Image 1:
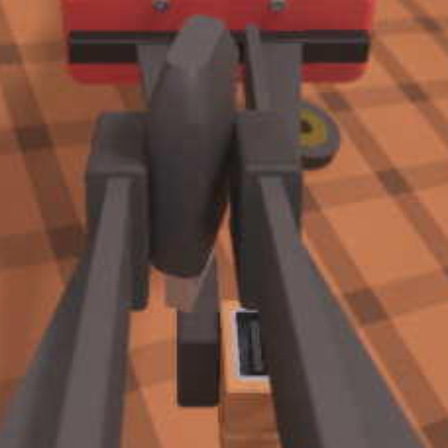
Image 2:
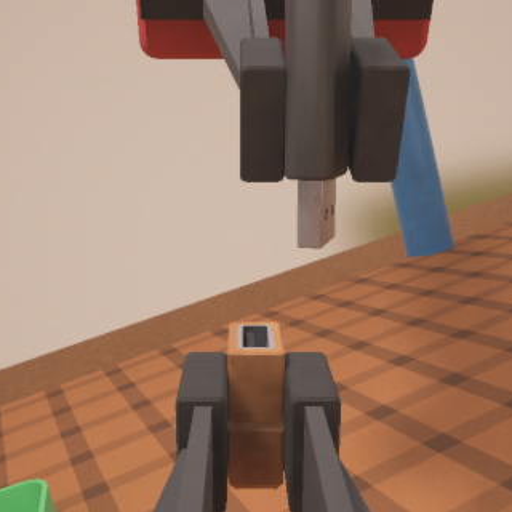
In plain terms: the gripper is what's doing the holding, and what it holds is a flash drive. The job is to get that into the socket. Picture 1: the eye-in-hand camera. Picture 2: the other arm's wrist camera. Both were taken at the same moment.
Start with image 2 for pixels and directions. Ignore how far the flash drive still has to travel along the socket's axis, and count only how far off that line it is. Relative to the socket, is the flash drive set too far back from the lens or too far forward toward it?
Too far back from the lens, 1.1 mm.
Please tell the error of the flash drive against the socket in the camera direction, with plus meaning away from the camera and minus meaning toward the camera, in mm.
+1.1 mm
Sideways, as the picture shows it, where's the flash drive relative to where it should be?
Too far right
